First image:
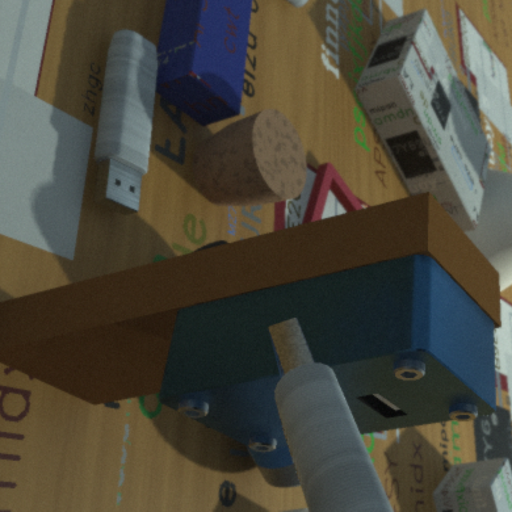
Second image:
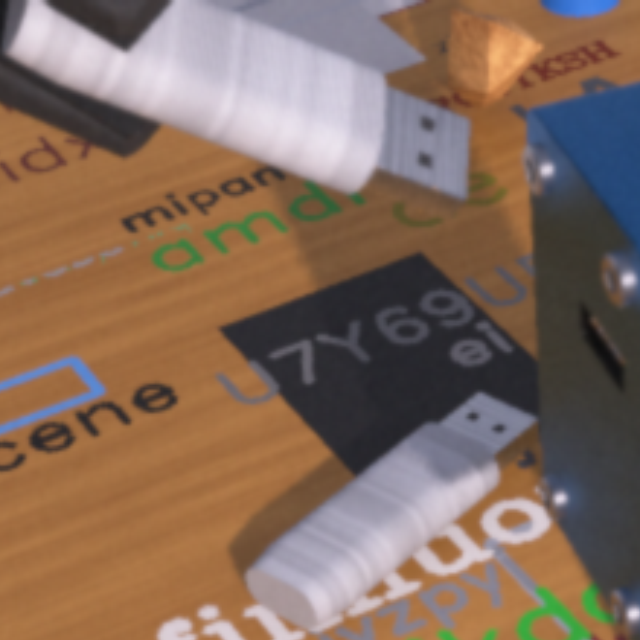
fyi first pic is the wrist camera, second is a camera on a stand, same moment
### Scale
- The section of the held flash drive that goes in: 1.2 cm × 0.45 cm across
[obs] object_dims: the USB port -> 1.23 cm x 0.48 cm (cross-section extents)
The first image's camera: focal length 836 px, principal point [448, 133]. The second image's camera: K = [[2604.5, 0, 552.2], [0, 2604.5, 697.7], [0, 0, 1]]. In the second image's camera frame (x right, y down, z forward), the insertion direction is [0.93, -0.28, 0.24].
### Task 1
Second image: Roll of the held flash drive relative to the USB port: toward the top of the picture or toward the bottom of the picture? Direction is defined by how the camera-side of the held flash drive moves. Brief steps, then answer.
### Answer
Across its tip, its midline runs from [458, 211] to [462, 129]
Matched to the USB port, that would run from [469, 195] to [451, 145]
So it's rolled about 25° toward the bottom of the picture
Answer: down
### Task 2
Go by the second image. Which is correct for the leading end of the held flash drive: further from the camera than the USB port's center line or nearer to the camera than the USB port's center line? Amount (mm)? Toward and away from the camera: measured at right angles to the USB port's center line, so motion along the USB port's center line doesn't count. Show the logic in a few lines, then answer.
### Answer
The second image: tip at [460, 170], USB port at [601, 346]
The first image: tip at [289, 350], USB port at [382, 406]
Let g be the gap along the axis, d the offset away from the second image's camera, and s the offset downward in the second image
s ≈ -22.6 mm
In the second image it looks 10.7 mm out along the axis: 0.95 g + 0.3 d + 0.01 s = 10.7
In the first image it looks -14.9 mm across the axis (right is positive): -0.91 d - 0.42 s = -14.9
Solving: g = 3.0 mm, d = 26.8 mm
Answer: further, 26.8 mm
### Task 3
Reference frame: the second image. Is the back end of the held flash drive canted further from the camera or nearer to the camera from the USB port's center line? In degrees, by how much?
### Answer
nearer, 11°
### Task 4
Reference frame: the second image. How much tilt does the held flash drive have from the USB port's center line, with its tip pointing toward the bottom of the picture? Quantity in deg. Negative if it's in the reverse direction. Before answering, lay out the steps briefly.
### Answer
Tip at [460, 170]
50 mm back along its center line: [50, 8]
If it were straight, that would be at [36, 273]
The difference has a component of 249.5 px toward the top of the picture
At about 9.46 px/mm, that's 249.5 / 9.46 = 26.4 mm
Its back end leans asin(26.4 / 50) = 32° that way, so its tip points toward the bottom of the picture
Answer: 32
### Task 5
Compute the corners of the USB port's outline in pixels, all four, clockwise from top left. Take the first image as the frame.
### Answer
[354, 397], [377, 393], [408, 414], [386, 418]
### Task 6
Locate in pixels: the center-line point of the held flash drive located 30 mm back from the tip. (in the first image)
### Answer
[345, 501]
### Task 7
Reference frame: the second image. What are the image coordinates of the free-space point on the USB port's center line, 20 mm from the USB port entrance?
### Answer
[426, 393]
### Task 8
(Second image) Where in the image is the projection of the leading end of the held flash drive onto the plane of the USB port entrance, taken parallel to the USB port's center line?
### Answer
[485, 164]
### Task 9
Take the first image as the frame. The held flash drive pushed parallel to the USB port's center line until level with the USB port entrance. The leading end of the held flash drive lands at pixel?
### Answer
[291, 331]
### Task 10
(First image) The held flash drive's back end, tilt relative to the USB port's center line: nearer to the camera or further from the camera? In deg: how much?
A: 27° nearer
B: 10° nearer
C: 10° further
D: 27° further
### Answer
A
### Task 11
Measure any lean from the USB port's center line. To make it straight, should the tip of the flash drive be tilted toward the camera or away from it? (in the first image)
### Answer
The tip should be tilted 27° toward the camera.
